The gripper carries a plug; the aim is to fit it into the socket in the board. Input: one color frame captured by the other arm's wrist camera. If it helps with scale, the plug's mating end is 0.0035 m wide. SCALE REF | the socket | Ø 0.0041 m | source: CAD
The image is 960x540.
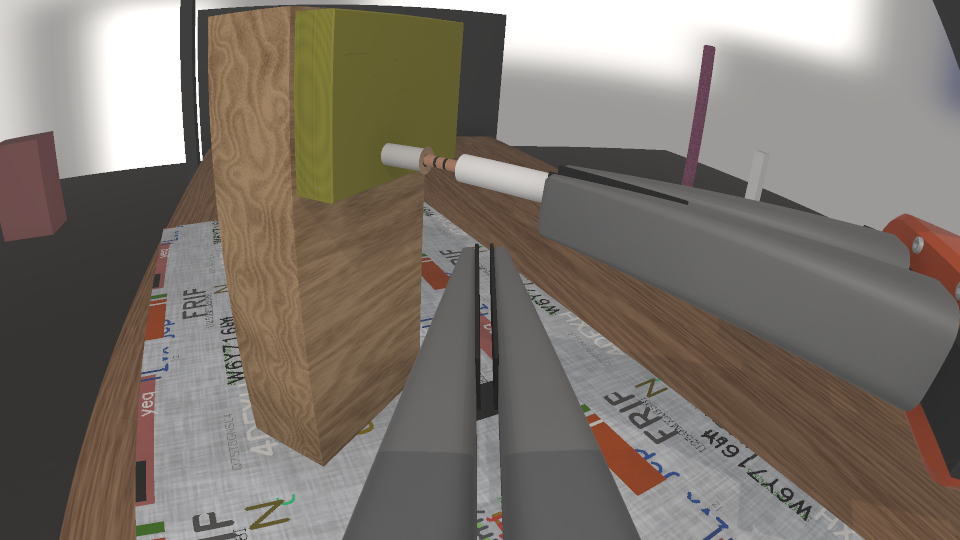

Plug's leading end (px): (425,159)
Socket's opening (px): (426,160)
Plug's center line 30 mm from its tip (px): (509,179)
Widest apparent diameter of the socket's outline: 13 px
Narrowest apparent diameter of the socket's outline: 6 px
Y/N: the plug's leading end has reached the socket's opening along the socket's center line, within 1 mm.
Yes
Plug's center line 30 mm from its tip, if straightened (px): (514,175)
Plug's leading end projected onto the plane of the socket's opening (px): (424,159)
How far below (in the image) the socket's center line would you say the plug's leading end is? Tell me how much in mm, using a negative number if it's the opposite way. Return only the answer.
-0.3
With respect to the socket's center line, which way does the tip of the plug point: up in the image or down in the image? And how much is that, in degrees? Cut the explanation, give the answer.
Up, 2 degrees
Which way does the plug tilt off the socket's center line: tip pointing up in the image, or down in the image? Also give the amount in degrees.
Up, 2 degrees
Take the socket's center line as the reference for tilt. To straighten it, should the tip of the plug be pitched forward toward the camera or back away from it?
The tip should be pitched forward toward the camera.
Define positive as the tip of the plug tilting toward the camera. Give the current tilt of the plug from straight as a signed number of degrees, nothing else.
-5
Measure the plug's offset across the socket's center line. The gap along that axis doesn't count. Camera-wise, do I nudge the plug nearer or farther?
farther
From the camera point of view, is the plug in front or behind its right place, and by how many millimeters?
In front, 1.0 mm
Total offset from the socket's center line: 1.0 mm
